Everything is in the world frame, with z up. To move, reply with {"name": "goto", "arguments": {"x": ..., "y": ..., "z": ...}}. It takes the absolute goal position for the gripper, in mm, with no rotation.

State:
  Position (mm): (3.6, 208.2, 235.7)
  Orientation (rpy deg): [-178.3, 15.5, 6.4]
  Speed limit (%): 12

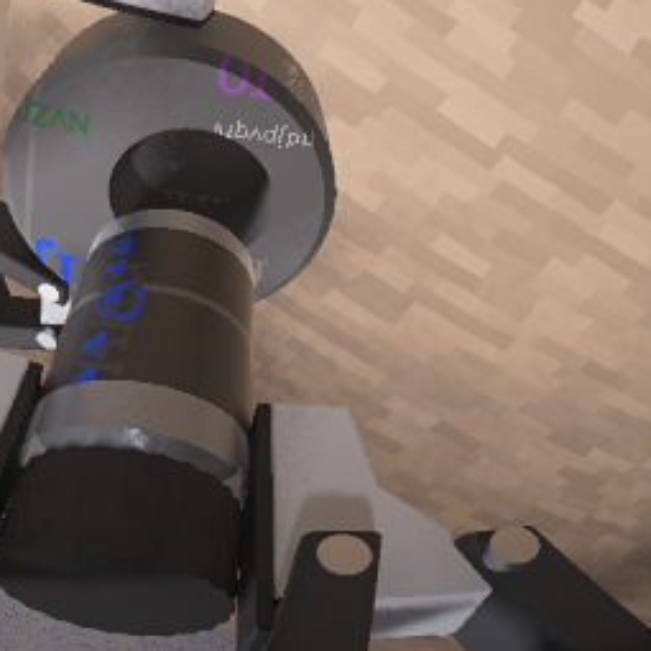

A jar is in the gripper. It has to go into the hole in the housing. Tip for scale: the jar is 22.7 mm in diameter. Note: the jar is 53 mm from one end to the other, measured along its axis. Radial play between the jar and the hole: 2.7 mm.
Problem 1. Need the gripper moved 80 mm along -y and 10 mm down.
{"name": "goto", "arguments": {"x": 3.6, "y": 128.2, "z": 225.7}}
